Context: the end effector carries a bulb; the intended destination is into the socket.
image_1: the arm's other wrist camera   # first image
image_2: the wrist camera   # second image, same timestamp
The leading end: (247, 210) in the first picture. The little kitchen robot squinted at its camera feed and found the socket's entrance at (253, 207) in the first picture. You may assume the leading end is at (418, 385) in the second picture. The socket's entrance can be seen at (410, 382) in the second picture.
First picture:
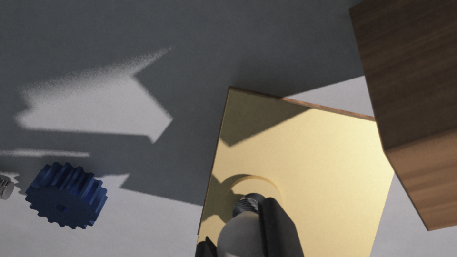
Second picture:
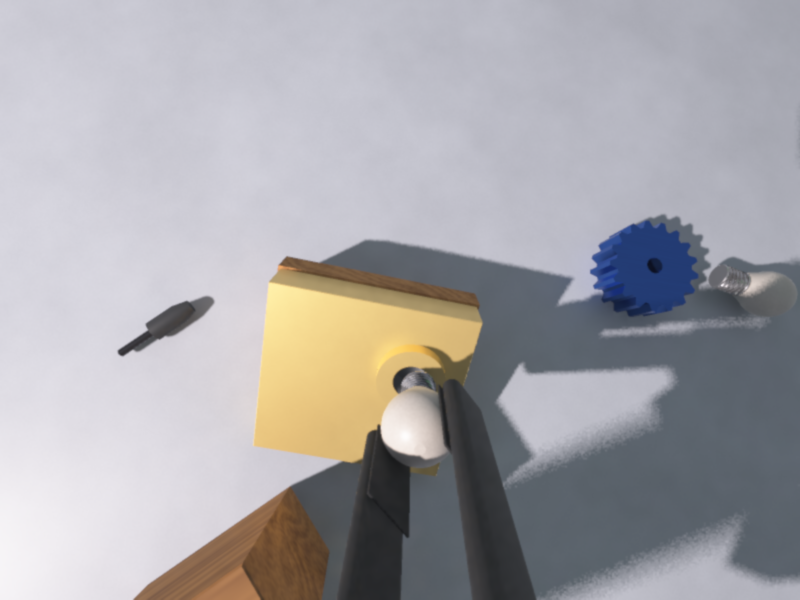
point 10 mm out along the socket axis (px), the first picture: (254, 216)
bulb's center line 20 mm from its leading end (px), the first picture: (248, 233)
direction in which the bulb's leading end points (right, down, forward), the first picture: [0.02, -0.26, 0.96]
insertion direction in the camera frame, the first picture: [0.04, -0.15, 0.99]
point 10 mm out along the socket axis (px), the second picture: (411, 396)
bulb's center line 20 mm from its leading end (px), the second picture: (419, 411)
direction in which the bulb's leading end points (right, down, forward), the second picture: [0.02, -0.26, 0.96]
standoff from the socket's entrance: 3 mm
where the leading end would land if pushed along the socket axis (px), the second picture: (418, 381)
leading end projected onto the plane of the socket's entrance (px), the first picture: (247, 208)

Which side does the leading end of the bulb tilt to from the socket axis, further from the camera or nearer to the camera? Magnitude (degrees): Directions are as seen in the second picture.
further, 6.5°

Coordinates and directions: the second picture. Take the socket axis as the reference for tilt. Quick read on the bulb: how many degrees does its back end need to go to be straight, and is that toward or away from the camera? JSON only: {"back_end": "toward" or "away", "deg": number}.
{"back_end": "away", "deg": 6.5}

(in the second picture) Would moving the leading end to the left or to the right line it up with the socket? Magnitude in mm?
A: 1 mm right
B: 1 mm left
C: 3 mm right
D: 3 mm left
D

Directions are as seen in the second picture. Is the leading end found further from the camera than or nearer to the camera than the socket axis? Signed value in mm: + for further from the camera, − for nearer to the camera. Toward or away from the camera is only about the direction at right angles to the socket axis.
0

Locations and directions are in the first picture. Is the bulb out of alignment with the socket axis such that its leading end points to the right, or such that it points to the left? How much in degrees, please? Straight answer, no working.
left, 0.6°

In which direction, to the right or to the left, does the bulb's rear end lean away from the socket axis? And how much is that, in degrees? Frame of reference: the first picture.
right, 0.6°
